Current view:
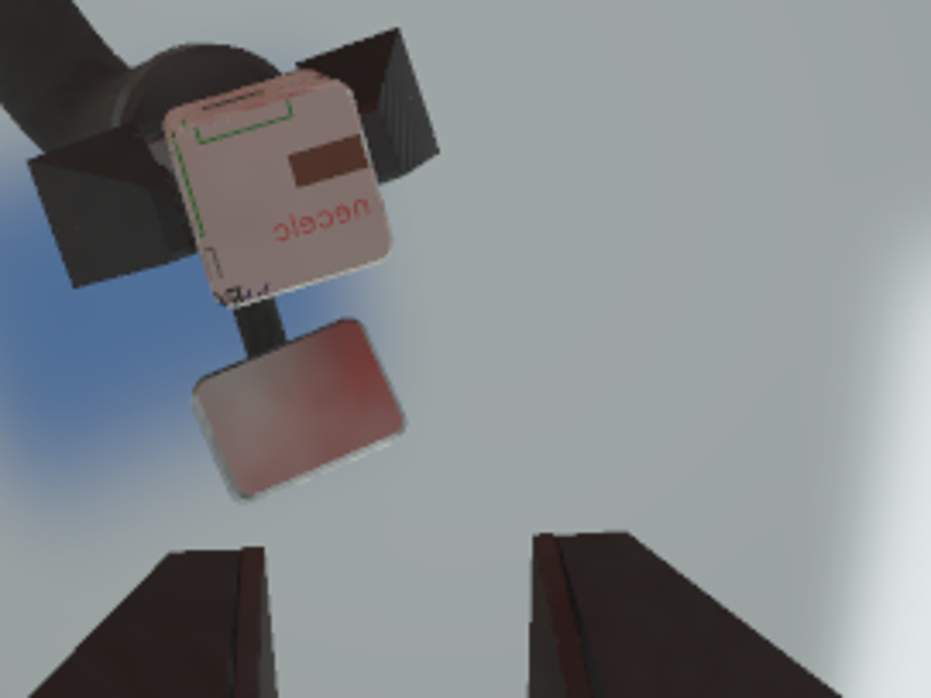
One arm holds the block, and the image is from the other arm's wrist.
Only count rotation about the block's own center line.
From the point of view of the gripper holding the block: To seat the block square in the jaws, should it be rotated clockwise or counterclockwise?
Clockwise
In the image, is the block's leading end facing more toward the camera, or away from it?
Toward
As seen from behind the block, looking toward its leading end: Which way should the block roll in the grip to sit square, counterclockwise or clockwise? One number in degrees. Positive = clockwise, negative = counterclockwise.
3.0
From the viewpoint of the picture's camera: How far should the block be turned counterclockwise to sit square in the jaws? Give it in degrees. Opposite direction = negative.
3.0
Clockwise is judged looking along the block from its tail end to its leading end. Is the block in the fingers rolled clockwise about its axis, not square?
No
